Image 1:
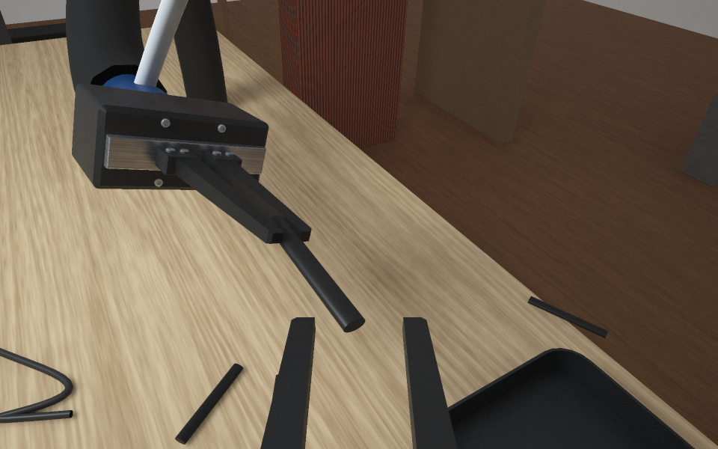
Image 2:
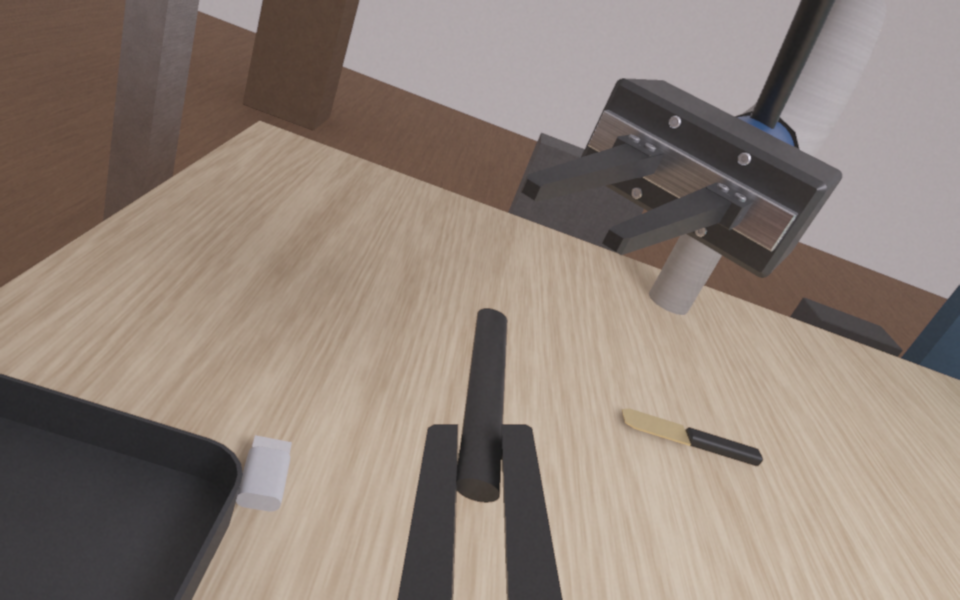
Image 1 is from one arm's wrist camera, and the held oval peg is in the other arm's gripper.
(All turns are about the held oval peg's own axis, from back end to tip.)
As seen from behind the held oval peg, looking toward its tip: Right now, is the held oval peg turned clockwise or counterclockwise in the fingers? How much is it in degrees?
20° clockwise

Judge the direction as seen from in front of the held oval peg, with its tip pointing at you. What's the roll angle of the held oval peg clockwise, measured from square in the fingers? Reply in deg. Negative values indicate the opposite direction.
-20

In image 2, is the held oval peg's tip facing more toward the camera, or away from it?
away

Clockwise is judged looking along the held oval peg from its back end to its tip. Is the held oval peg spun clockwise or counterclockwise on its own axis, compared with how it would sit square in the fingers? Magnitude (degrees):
20° clockwise

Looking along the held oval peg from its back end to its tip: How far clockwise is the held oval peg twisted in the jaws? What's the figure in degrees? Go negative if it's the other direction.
20
